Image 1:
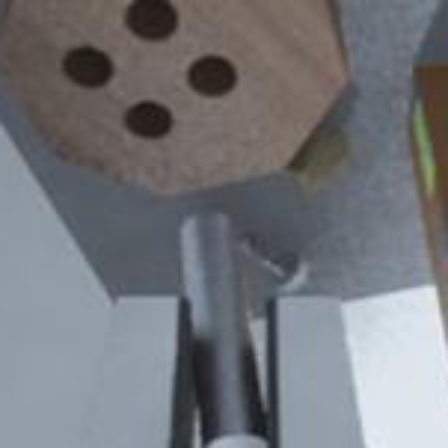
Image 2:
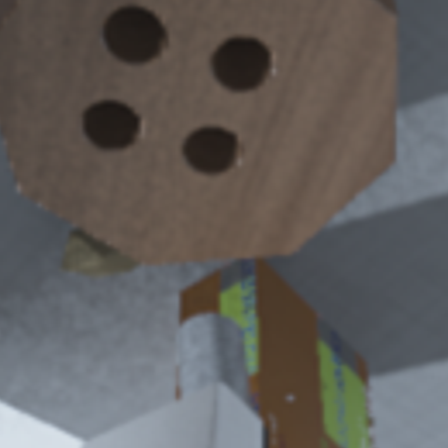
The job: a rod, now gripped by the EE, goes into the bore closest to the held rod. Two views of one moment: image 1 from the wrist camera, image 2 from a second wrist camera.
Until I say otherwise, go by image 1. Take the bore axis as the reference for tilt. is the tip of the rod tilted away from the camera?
yes

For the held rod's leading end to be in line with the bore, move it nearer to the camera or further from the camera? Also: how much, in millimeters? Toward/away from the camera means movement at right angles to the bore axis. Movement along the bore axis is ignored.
nearer, 0.1 mm

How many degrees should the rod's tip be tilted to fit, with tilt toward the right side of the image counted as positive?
5°

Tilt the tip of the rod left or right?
Right
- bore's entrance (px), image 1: (212, 77)
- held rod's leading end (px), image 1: (209, 232)
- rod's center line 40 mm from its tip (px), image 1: (233, 431)
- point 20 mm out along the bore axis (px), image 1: (210, 144)
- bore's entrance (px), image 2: (212, 151)
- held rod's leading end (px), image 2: (209, 336)
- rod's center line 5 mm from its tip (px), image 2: (212, 363)
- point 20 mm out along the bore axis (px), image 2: (211, 232)
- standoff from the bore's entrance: 42.0 mm
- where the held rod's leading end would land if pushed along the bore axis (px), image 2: (211, 151)
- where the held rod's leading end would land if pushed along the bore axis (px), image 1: (211, 77)
